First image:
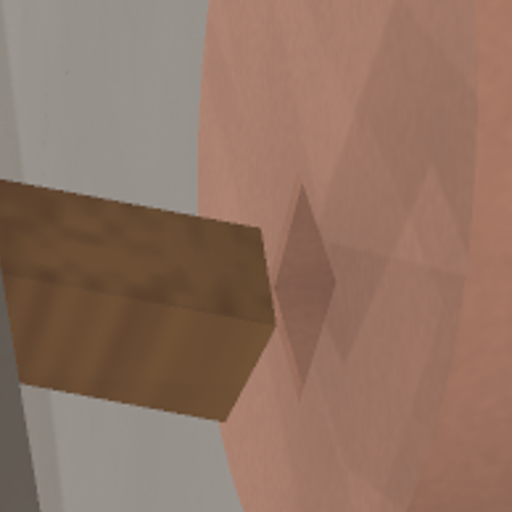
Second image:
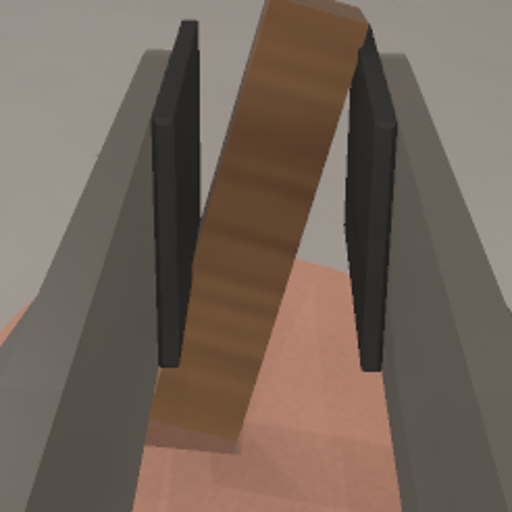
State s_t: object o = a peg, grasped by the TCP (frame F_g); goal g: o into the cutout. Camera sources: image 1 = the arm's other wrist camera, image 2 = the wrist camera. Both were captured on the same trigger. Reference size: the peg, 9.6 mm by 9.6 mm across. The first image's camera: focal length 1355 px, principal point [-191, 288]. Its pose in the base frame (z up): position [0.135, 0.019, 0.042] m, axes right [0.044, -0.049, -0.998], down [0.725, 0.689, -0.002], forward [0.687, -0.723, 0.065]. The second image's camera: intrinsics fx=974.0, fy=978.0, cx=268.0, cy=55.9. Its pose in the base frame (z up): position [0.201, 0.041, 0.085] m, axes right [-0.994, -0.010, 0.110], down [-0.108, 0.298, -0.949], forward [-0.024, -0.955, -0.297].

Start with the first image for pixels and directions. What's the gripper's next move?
Swing the peg's back end 11° toward the bottom of the picture and 3° away from the viewer, pivoting on its leading end. Move the peg 3 mm toward the top of the picture and 3 mm away from the viewer. Then push it straight in.
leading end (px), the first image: [243, 325]
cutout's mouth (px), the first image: [298, 285]
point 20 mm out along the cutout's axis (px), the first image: [12, 285]
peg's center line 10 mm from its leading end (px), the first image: [98, 298]
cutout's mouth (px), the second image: [192, 414]
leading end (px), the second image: [195, 404]
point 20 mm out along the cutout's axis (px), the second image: [208, 256]
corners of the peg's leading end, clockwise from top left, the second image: [156, 369], [239, 390], [237, 441], [147, 418]
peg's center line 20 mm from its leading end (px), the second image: [246, 235]
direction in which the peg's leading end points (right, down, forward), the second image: [-0.28, 0.94, 0.20]
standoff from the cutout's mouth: 5 mm
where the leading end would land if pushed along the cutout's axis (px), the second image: [191, 440]
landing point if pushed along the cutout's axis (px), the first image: [312, 325]
